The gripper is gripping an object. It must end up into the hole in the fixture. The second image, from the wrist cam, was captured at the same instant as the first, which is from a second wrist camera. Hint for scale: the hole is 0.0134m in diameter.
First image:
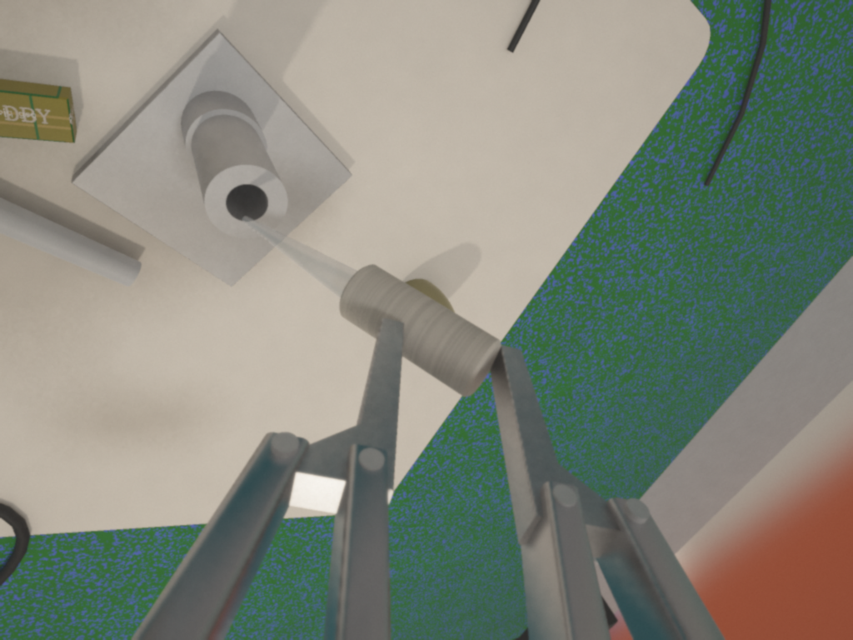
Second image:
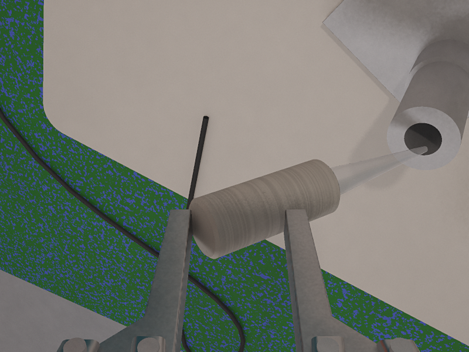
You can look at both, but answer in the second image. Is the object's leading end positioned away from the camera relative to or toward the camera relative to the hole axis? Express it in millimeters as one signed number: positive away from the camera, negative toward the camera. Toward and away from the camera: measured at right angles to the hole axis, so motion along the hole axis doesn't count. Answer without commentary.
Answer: -1.4

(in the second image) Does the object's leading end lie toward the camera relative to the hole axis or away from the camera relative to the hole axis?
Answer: Toward

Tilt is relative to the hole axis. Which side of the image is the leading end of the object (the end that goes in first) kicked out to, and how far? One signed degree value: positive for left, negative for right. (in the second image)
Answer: -33.4°

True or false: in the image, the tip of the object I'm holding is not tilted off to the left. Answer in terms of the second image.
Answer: True
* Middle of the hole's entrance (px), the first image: (247, 203)
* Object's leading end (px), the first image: (244, 218)
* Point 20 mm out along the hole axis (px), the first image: (258, 233)
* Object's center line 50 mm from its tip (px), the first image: (368, 296)
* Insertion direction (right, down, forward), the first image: [-0.40, -0.61, 0.69]
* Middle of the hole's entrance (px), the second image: (422, 139)
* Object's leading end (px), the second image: (425, 148)
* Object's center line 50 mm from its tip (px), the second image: (313, 189)
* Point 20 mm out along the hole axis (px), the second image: (413, 166)
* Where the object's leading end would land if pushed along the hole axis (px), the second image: (429, 137)
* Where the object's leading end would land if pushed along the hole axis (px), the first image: (240, 206)

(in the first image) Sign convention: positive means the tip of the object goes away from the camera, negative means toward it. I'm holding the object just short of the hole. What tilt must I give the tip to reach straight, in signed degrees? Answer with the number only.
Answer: 14.7

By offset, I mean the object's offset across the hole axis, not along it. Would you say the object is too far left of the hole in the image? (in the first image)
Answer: Yes
